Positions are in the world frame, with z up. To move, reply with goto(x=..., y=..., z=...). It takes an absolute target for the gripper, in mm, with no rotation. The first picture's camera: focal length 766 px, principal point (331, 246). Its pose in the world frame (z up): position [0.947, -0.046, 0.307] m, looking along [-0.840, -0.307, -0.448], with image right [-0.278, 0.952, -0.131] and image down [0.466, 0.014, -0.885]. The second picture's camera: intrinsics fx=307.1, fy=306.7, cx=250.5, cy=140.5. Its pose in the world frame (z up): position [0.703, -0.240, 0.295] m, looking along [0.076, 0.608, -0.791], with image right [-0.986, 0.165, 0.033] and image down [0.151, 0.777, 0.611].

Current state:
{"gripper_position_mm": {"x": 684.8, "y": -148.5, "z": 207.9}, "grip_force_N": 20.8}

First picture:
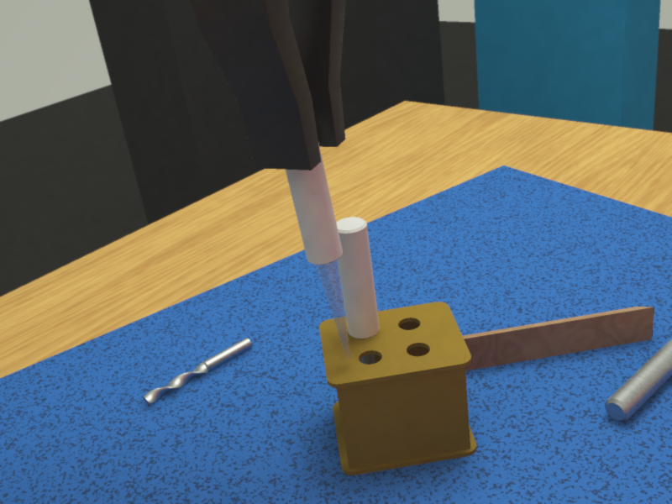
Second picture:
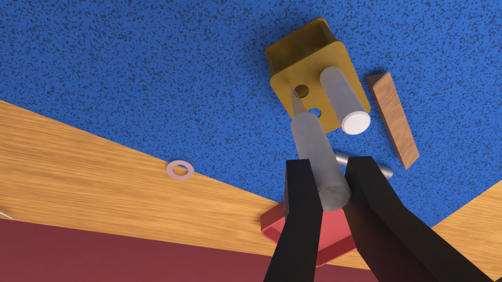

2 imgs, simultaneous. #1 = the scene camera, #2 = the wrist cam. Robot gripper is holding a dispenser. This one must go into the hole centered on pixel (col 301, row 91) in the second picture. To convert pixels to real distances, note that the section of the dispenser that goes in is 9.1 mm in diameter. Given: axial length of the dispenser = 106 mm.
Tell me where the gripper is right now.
{"x": 684.8, "y": -148.5, "z": 207.9}
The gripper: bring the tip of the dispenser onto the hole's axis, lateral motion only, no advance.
goto(x=677.8, y=-140.9, z=207.9)
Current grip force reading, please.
20.8 N
